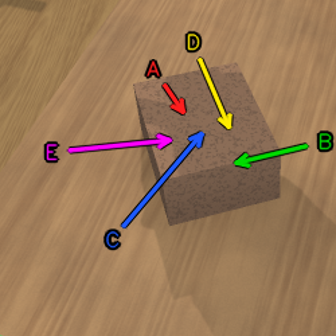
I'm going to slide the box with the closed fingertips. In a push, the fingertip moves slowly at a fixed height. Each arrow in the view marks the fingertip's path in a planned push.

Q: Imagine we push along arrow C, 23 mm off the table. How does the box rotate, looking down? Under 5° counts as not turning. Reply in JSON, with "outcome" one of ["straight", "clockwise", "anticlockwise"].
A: {"outcome": "anticlockwise"}
